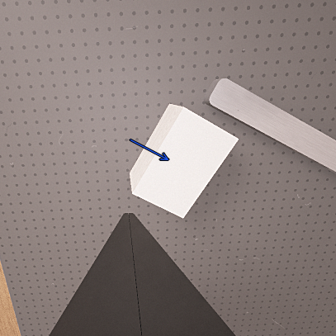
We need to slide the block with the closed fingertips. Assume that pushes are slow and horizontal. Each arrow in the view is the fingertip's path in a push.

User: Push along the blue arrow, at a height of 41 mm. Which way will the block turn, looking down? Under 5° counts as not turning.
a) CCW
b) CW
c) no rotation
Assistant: c
